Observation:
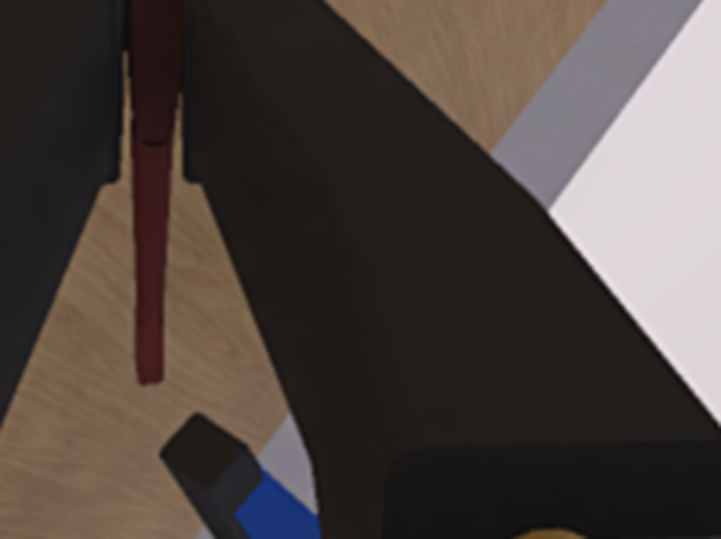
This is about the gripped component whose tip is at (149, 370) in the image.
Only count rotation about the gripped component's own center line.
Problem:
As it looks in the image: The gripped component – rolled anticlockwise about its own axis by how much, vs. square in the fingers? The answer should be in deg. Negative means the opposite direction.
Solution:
7
